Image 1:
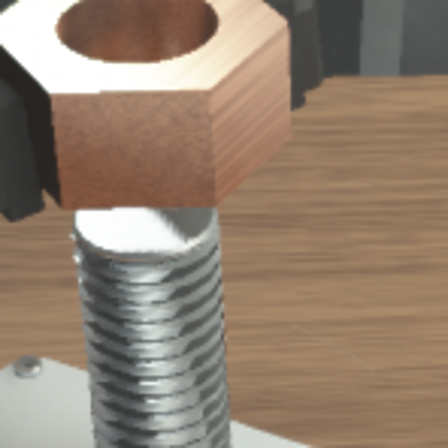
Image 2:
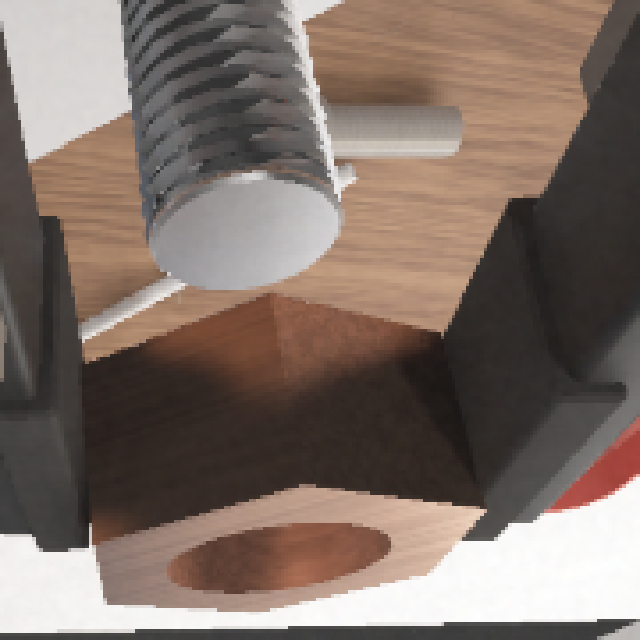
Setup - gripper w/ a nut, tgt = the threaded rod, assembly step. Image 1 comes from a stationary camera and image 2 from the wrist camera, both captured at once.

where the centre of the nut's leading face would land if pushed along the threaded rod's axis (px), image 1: (153, 234)
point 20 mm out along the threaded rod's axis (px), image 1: (136, 108)
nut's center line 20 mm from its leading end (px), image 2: (276, 557)
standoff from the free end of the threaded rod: 17.6 mm
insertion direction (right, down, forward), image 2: [-0.08, -0.90, 0.43]
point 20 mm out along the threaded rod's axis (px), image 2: (271, 388)
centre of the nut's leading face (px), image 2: (250, 394)

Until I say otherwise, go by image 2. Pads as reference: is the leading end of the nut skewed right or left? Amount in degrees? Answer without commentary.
left, 4°

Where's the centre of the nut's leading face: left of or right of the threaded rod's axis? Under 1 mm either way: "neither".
left

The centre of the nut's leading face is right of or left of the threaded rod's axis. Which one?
left
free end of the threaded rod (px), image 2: (246, 240)
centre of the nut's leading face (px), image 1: (146, 140)
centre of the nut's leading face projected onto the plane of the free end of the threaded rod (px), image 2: (230, 268)
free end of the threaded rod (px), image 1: (145, 214)

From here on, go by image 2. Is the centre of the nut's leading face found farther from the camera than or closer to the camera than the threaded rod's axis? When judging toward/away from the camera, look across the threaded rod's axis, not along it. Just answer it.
farther

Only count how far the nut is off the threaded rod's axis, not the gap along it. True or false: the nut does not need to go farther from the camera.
True

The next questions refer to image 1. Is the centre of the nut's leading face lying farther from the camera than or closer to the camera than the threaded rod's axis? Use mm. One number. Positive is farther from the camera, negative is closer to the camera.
-5.9

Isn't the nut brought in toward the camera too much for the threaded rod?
Yes

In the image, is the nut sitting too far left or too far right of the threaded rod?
Right

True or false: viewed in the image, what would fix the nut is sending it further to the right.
False
